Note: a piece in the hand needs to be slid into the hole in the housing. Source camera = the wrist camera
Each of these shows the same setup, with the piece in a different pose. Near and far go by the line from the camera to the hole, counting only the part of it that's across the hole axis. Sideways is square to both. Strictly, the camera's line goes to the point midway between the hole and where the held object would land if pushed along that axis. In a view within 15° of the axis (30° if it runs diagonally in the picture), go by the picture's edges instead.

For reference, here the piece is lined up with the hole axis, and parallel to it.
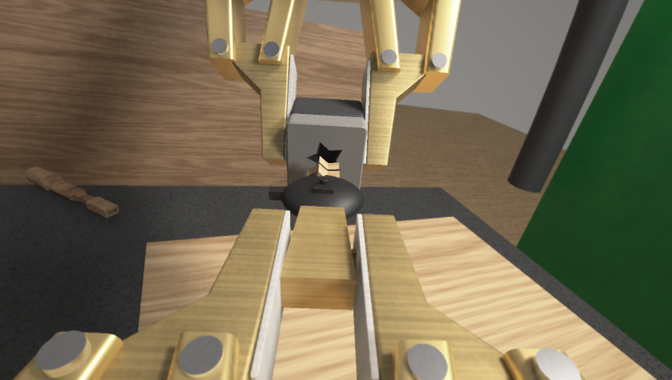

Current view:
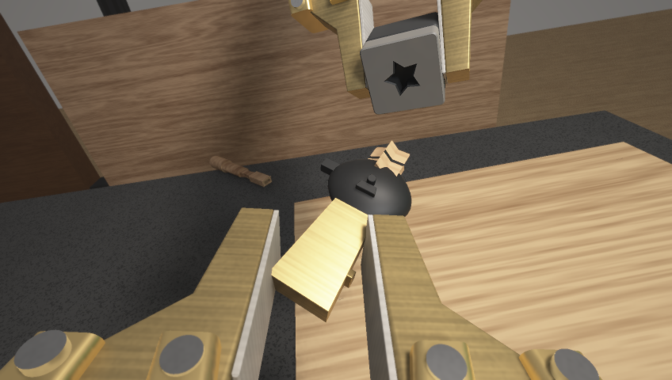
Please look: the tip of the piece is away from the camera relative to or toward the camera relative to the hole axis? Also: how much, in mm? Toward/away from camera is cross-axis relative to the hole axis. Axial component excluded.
Away, 7.3 mm
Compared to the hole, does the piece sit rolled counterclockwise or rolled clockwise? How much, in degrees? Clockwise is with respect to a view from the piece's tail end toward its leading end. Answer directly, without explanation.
Clockwise, 26°
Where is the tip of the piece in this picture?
(393, 154)
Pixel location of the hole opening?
(402, 77)
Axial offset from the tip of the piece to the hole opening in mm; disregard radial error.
29.9 mm

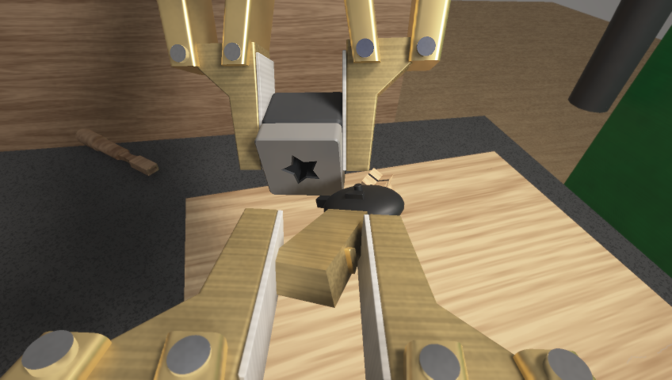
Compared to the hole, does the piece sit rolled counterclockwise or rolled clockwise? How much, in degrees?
Counterclockwise, 13°
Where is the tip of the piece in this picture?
(381, 183)
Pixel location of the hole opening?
(301, 170)
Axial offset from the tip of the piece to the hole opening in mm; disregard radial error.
2.2 mm

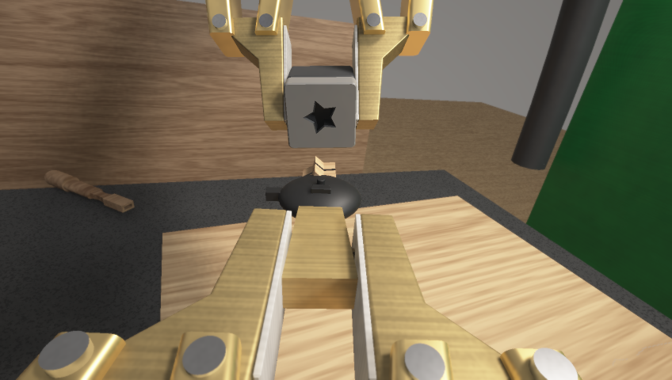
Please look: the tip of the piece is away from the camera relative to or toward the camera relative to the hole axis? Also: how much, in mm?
Away, 6.7 mm
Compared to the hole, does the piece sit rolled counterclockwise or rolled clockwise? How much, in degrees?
Clockwise, 4°
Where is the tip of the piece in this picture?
(320, 170)
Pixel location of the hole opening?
(321, 117)
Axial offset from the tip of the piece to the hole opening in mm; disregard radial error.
22.1 mm

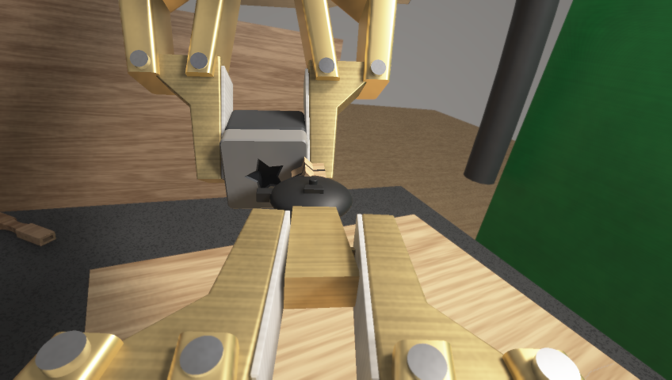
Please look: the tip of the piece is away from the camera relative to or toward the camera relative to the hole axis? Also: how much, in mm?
Toward, 2.0 mm
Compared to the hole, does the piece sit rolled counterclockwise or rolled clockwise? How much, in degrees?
Clockwise, 2°
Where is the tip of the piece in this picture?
(308, 171)
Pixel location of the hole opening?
(266, 176)
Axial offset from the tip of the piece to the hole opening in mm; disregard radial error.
0.2 mm

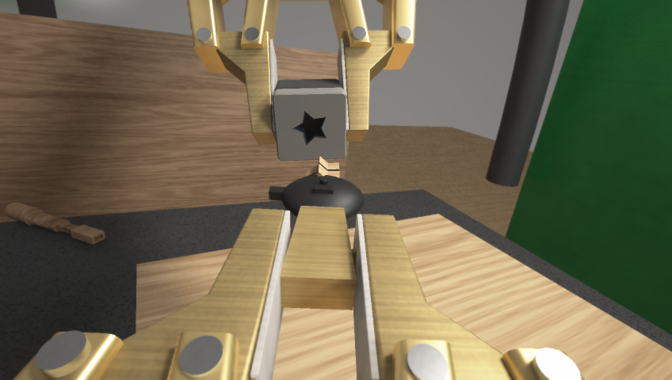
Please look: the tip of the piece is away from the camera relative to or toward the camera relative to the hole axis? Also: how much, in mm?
Away, 6.4 mm
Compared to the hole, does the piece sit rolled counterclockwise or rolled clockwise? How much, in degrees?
Clockwise, 3°
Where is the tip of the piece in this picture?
(324, 170)
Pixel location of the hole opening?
(311, 128)
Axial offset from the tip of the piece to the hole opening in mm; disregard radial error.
18.4 mm

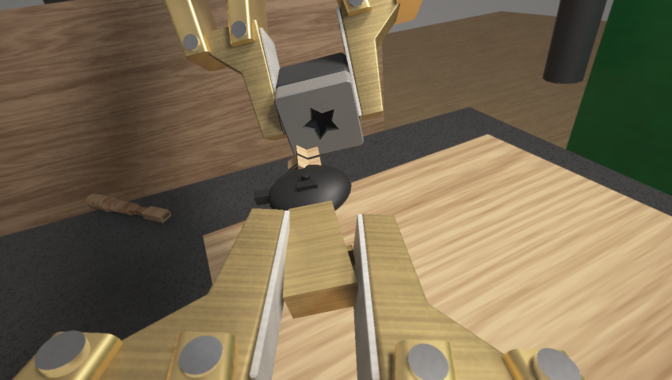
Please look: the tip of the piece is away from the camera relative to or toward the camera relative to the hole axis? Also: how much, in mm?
Away, 2.2 mm
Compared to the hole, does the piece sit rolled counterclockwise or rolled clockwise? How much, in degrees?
Clockwise, 5°
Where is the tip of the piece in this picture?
(305, 157)
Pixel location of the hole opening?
(321, 123)
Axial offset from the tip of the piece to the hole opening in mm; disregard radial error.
14.2 mm

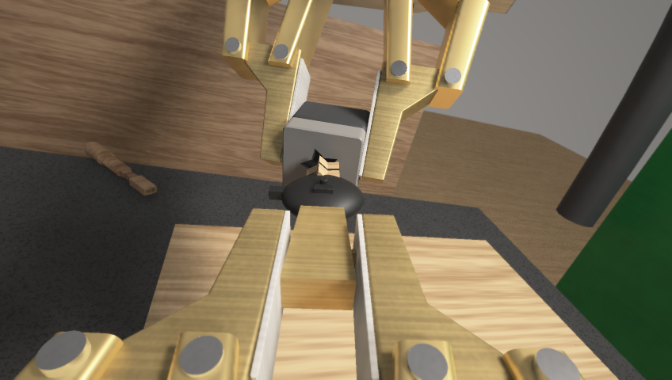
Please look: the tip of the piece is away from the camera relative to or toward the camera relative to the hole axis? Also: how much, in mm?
Toward, 1.8 mm
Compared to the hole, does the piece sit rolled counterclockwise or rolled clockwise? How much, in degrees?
Counterclockwise, 2°
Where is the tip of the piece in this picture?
(324, 169)
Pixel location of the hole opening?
(319, 166)
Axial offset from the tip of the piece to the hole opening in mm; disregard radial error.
3.4 mm
